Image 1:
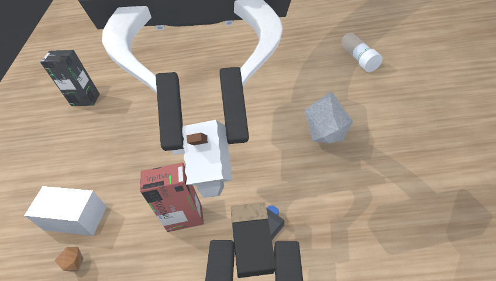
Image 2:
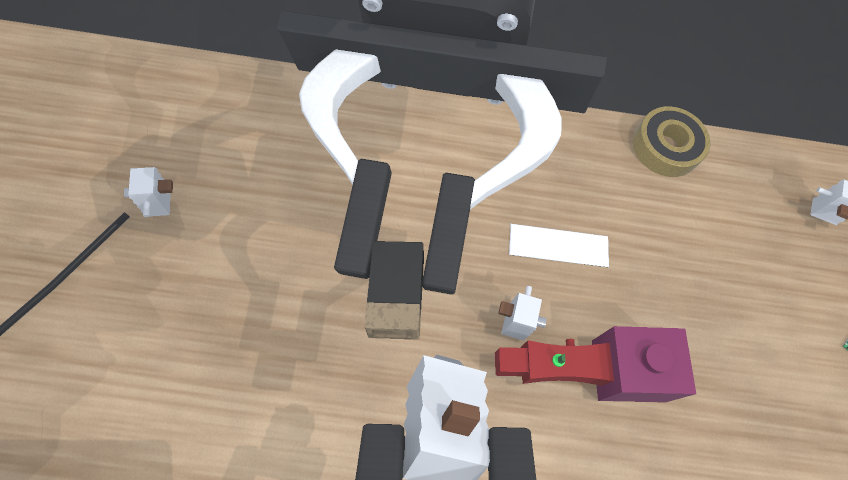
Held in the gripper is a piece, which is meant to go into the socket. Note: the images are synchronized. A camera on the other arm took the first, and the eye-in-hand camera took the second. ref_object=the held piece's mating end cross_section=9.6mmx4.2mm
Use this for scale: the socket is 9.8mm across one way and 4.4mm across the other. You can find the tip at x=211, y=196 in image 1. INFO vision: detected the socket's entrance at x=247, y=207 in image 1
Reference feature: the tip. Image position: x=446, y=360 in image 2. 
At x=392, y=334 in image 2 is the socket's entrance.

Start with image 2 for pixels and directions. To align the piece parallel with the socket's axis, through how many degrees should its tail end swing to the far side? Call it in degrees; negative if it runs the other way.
22

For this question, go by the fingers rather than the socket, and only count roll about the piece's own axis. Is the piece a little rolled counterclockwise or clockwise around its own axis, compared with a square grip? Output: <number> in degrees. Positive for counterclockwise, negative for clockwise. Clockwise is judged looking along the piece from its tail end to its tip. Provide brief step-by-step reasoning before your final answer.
Across its tip, its midline runs from x=434, y=357 to x=457, y=363
Square in the fingers, that would run from x=434, y=360 to x=458, y=361
So it's rolled about 20° clockwise
Final answer: -20

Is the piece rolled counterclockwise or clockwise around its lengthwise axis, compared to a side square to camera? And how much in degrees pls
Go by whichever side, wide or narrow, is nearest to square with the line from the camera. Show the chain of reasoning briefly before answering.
Across its tip, its midline runs from x=434, y=357 to x=457, y=363
Square to the camera, that would run from x=434, y=360 to x=458, y=361
So it's rolled about 20° clockwise
Final answer: 20° clockwise

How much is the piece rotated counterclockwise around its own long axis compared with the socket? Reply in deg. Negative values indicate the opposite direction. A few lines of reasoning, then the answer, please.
Across its tip, its midline runs from x=434, y=357 to x=457, y=363
Matched to the socket, that would run from x=434, y=360 to x=458, y=361
So it's rolled about 20° clockwise
Final answer: -20
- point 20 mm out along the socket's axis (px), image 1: x=241, y=162
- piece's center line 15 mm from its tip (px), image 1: x=207, y=158
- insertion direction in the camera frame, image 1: [0.13, 0.82, -0.55]
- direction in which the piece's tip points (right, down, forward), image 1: [0.12, 0.97, -0.20]
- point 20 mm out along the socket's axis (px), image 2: x=385, y=417
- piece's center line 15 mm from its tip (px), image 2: x=445, y=414
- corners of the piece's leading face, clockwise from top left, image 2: x=436, y=354, x=459, y=360, x=455, y=367, x=433, y=361
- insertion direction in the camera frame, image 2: [0.05, -0.86, 0.50]
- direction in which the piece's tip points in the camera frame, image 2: [0.04, -0.61, 0.79]
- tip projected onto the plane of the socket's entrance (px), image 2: x=447, y=336
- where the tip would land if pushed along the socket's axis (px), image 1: x=212, y=211
